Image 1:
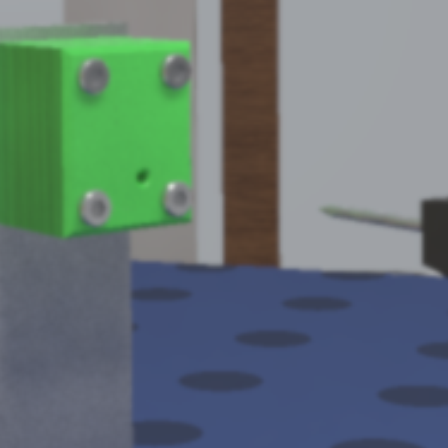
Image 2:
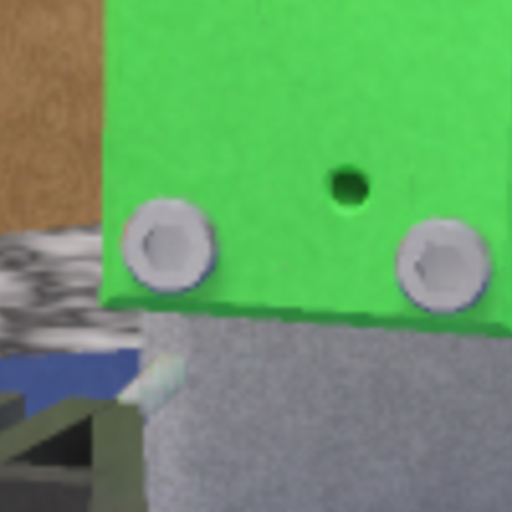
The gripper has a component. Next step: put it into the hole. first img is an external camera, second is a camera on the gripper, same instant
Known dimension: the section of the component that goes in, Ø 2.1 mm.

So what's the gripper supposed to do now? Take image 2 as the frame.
It's lined up and straight, so slide it straight in.
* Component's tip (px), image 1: (319, 208)
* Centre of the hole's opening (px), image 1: (143, 177)
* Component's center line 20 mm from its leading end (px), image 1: (402, 222)
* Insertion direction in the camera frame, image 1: [-0.58, -0.01, 0.81]
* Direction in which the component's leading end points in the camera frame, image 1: [-0.58, -0.01, 0.81]
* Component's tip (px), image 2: (182, 359)
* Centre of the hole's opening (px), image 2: (347, 190)
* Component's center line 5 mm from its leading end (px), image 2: (161, 380)
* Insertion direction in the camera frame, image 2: [0.05, -0.24, 0.97]
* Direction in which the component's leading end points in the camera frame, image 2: [0.05, -0.24, 0.97]
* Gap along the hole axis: 51 mm
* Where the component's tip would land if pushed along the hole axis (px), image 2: (345, 192)
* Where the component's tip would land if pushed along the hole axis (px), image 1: (142, 178)
